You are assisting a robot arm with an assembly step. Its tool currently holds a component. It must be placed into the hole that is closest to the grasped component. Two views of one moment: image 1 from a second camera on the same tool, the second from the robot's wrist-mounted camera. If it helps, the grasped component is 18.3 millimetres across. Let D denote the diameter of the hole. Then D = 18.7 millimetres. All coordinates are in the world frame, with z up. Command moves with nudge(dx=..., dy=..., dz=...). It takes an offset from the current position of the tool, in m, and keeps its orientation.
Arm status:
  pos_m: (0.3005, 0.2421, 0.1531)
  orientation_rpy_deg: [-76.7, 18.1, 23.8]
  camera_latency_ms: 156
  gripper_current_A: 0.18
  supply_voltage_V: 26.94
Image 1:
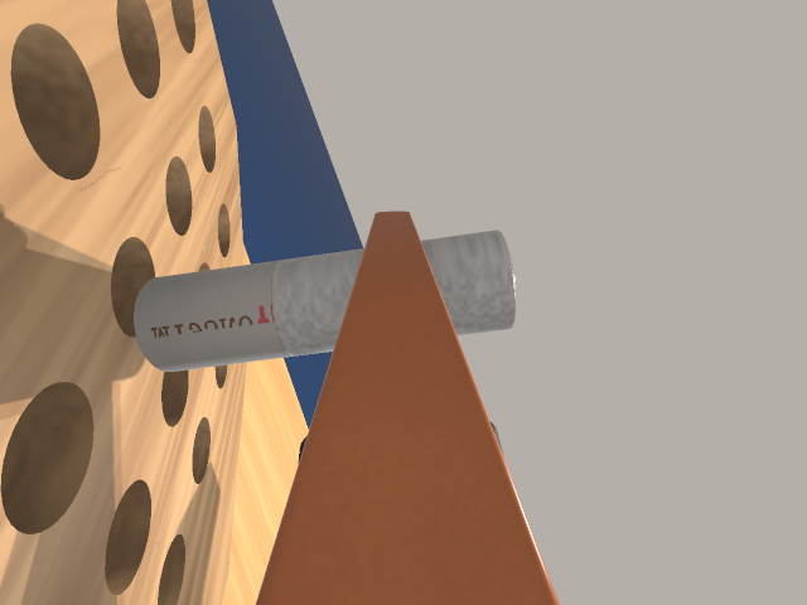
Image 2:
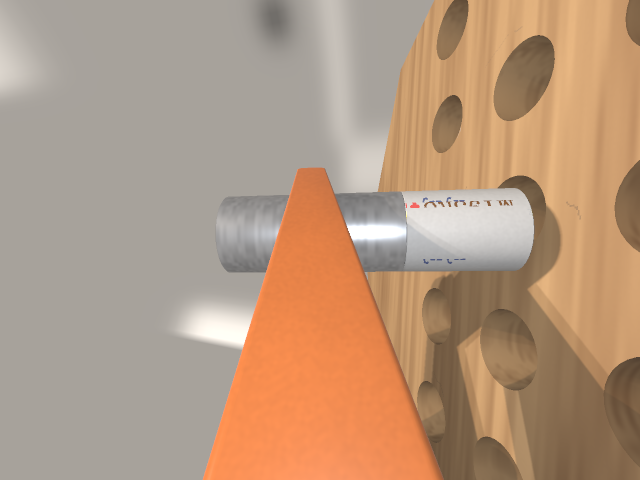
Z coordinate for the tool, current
0.1531 m
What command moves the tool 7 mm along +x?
nudge(dx=0.0070, dy=0.0000, dz=0.0000)
